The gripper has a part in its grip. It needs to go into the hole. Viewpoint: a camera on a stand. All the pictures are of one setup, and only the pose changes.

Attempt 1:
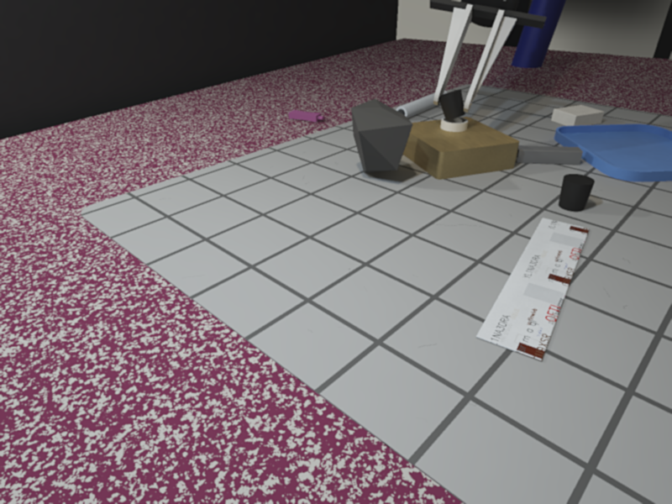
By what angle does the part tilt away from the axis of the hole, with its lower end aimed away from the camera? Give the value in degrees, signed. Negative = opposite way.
-8
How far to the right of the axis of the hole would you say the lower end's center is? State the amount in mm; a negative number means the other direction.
0.3
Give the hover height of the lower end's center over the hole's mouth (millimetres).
4.6

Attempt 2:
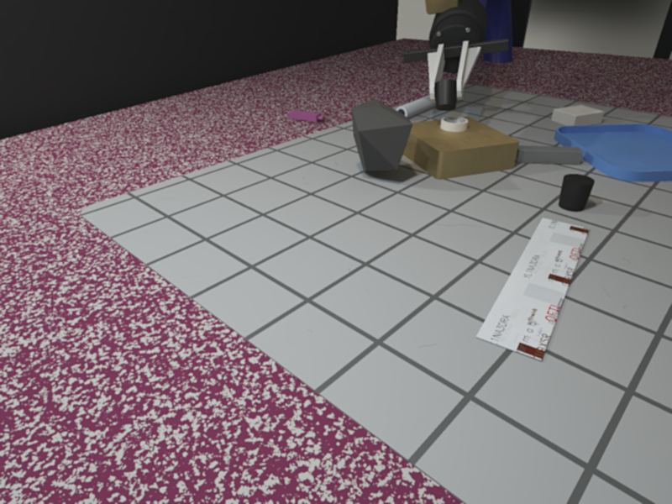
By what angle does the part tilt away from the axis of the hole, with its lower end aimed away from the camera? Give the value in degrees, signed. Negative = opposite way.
-33
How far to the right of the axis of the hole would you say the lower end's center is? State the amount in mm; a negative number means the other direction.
-10.9
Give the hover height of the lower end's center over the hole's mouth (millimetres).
13.6

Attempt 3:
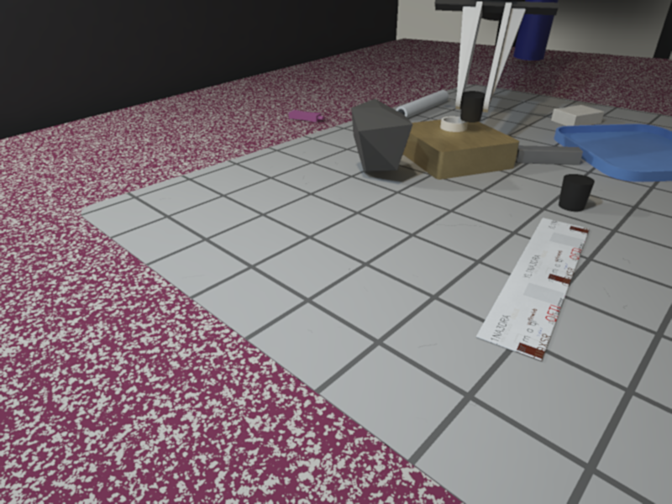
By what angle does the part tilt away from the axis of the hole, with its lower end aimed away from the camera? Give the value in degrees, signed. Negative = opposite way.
5
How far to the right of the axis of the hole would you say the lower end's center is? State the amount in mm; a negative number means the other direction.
16.1
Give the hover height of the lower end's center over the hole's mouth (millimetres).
5.0

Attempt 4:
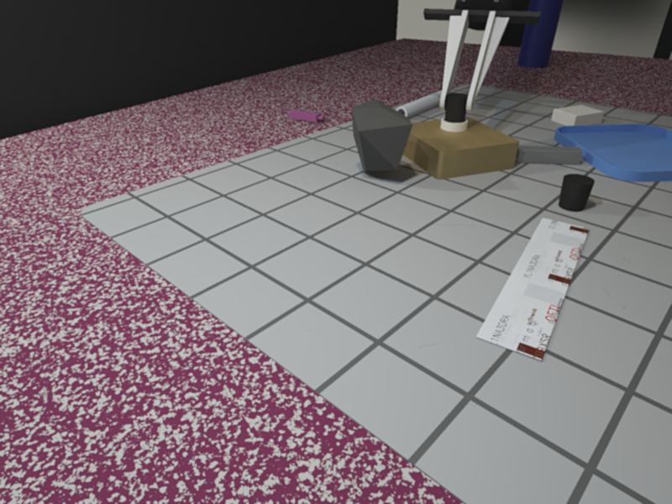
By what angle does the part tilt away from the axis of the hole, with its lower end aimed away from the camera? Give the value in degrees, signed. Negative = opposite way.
0
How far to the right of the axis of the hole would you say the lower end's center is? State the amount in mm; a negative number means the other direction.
0.0
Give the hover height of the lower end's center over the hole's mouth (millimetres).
0.1

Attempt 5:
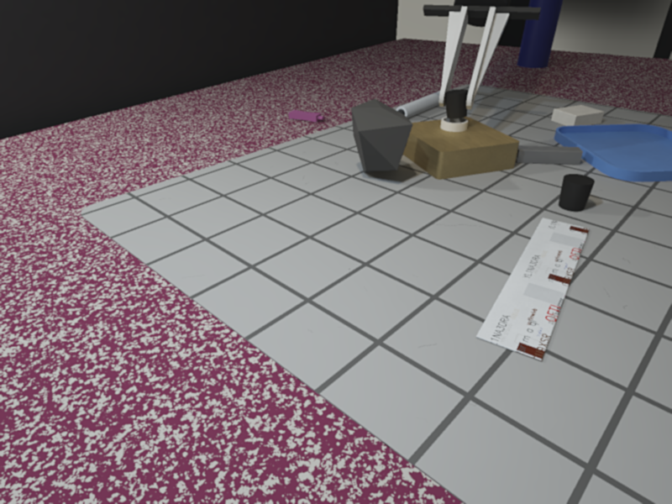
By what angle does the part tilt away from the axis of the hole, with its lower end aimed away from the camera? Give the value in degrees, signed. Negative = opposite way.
-1
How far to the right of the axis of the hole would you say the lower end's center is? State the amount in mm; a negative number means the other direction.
1.8
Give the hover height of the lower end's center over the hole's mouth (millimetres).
4.2

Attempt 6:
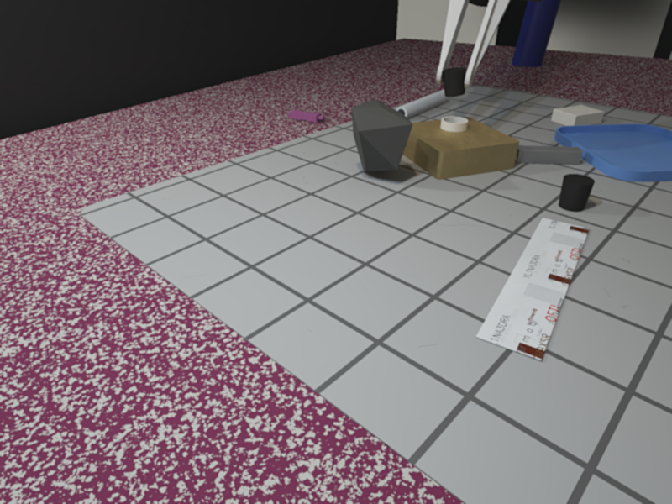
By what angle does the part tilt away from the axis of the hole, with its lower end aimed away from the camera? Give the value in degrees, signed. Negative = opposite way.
-1
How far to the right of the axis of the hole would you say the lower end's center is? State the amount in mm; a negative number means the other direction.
-3.1
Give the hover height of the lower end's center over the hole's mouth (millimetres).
25.0

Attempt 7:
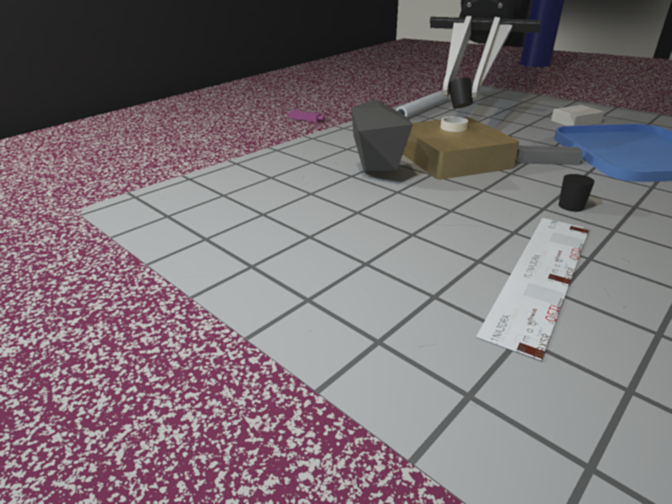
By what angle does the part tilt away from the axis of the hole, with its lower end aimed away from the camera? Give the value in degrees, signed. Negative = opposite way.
-27
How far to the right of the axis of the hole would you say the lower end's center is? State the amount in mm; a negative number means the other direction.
6.6
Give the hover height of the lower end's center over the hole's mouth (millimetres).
14.9
